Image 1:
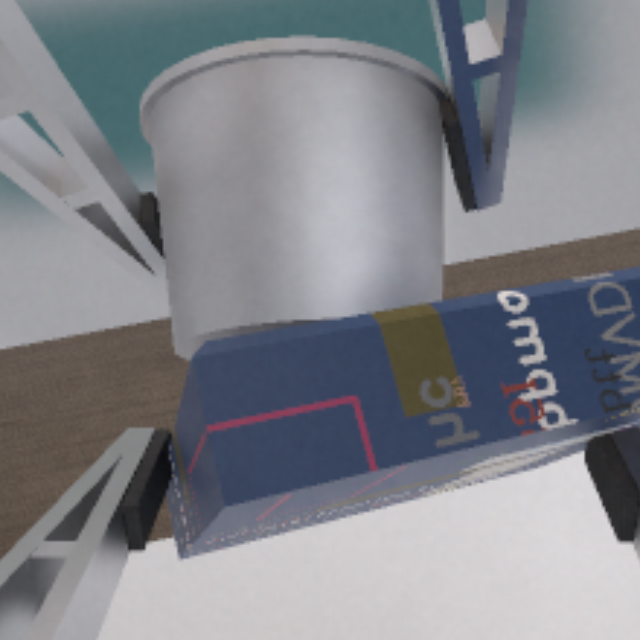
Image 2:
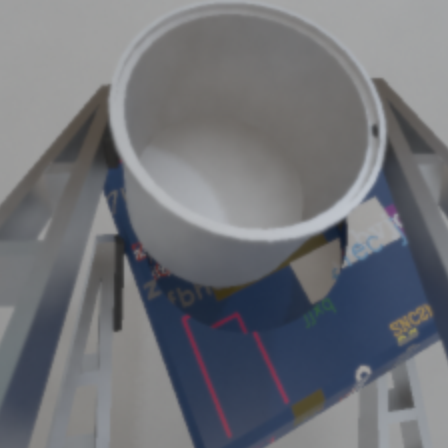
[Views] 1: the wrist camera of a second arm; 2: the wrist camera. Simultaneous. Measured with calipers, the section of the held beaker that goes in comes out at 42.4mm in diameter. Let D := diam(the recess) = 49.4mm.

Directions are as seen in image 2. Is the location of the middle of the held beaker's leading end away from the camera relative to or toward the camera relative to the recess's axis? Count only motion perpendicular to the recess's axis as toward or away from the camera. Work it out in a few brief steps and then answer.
Image 2: leading end at (218, 192), recess at (245, 221)
Image 1: leading end at (310, 347), recess at (357, 387)
Let g be the gap along the axis, d the offset away from image 2's camera, and s the offset to the right in image 2
s ≈ -6.0 mm
In image 2 it looks 6.8 mm out along the axis: 0.41 g + 0.91 d + 0.04 s = 6.8
In image 1 it looks 8.2 mm out along the axis: 0.98 g - 0.19 d + 0.01 s = 8.2
Solving: g = 9.1 mm, d = 3.6 mm
Answer: away

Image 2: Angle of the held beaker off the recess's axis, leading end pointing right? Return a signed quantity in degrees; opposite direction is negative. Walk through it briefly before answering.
Leading end at (218, 192)
30 mm back along its center line: (242, 126)
If it were straight, that would be at (211, 119)
The difference has a component of 30.9 px right
At about 5.11 px/mm, that's 30.9 / 5.11 = 6.0 mm
Its back end leans asin(6.0 / 30) = 12° that way, so its leading end points left
Answer: -12

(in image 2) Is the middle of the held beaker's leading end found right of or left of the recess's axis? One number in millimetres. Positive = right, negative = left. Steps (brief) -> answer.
Leading end at (218, 192), recess at (245, 221)
Gap along the axis ≈ 9.1 mm
Pushed straight in, it lands at (220, 209)
Its miss has a component of 24.4 px left
Scale that way ≈ 4.1 px/mm
Offset = 24.4 / 4.1 = 6.0 mm
Answer: -6.0

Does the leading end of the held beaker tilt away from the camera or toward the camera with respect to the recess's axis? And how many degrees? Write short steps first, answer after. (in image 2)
Leading end at (218, 192)
30 mm back along its center line: (242, 126)
If it were straight, that would be at (211, 119)
The difference has a component of 6.5 px toward the camera
At about 4.3 px/mm, that's 6.5 / 4.3 = 1.5 mm
Its back end leans asin(1.5 / 30) = 3° that way, so its leading end points away from the camera
Answer: away, 3°
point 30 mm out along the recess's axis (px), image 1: (310, 210)
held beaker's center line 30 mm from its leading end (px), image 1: (301, 169)
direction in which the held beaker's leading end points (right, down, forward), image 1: [0.06, 0.98, -0.17]
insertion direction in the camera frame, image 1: [0.26, 0.94, -0.23]
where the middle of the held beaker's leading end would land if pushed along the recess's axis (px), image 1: (324, 401)

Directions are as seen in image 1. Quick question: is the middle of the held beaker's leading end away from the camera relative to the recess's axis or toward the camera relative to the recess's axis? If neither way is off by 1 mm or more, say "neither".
away
